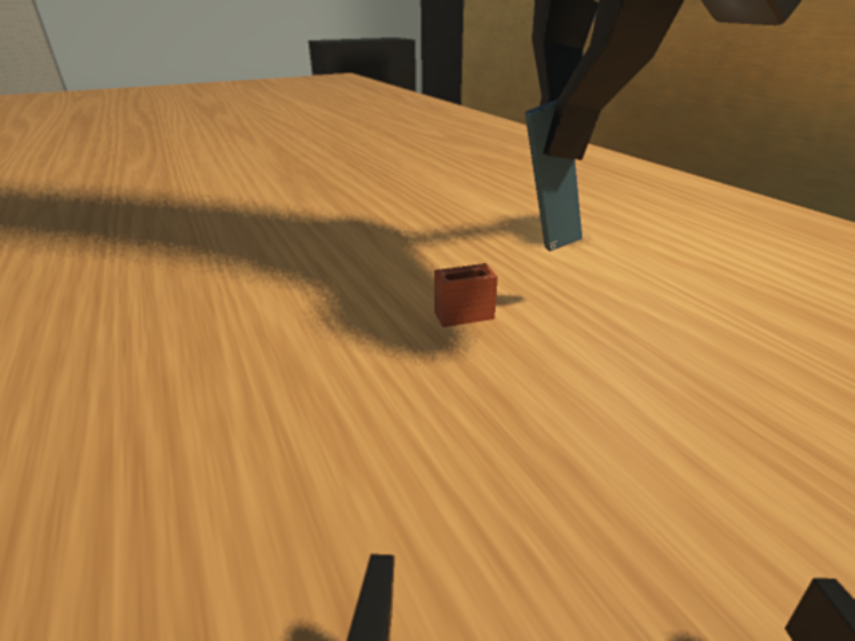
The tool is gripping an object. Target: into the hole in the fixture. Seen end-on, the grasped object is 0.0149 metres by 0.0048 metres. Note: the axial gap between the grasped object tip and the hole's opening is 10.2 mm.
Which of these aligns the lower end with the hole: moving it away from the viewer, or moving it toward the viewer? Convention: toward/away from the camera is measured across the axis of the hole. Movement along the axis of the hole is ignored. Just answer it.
toward
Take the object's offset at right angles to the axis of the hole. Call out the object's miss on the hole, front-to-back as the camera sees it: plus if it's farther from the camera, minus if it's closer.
+11.9 mm
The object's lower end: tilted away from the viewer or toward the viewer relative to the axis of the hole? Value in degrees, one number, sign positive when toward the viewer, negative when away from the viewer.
-8
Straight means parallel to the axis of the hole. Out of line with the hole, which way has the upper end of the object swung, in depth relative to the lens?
Toward the lens
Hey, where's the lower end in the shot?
(563, 243)
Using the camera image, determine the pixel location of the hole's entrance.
(465, 272)
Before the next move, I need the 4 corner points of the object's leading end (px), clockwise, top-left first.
(543, 247), (577, 234), (583, 239), (549, 252)
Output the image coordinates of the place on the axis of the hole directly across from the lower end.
(466, 249)
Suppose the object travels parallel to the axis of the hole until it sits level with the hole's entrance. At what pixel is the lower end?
(560, 266)
